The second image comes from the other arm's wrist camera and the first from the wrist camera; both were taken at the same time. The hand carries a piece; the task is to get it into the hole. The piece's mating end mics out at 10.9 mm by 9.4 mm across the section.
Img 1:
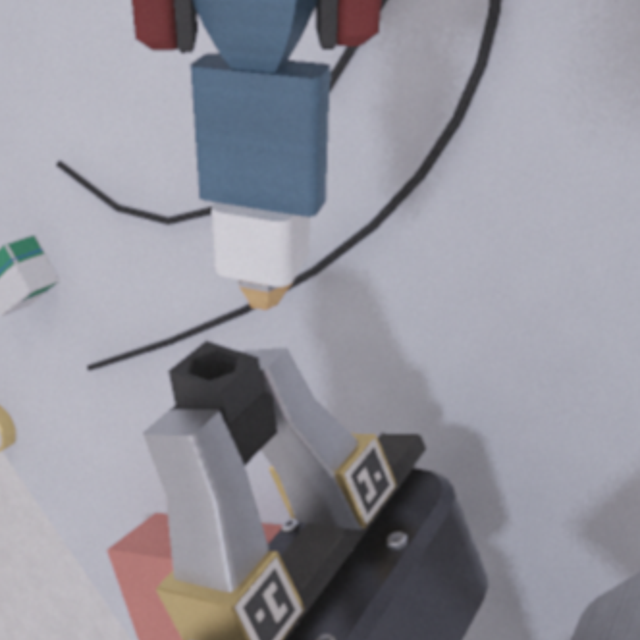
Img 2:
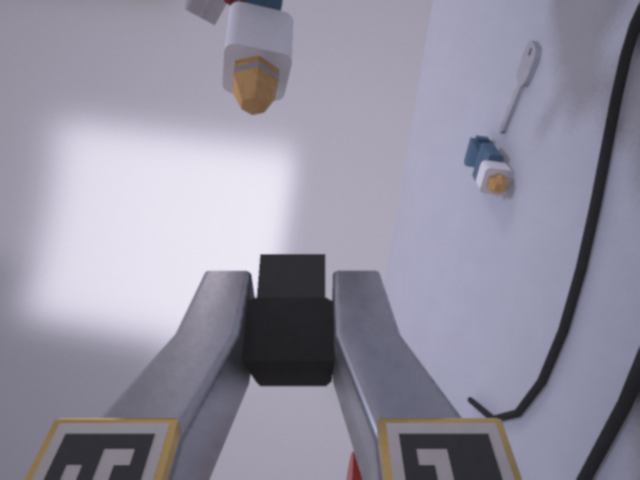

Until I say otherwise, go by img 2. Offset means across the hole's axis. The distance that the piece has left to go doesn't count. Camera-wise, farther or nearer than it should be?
Nearer
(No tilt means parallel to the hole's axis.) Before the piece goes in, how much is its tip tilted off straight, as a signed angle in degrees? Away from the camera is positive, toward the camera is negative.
+6°
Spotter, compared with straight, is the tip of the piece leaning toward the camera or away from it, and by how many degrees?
Away from the camera, 6°
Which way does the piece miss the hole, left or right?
left
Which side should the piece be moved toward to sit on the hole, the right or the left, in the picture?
right
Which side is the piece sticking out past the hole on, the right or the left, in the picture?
left
